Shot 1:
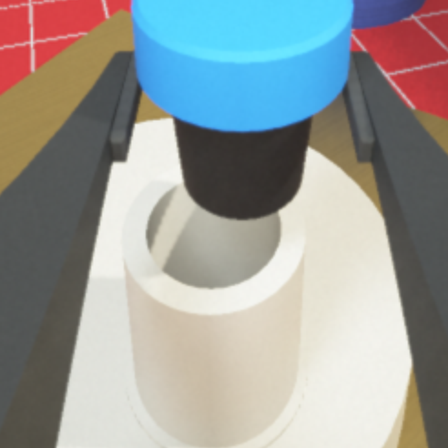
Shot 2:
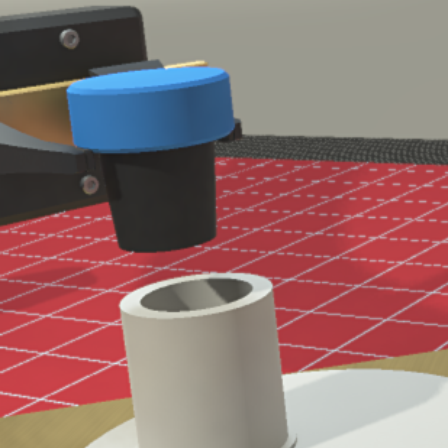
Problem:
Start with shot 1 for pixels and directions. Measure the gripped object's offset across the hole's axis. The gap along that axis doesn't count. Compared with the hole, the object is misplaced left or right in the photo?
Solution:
Right
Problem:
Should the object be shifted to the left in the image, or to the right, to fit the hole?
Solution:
It should be shifted to the left.
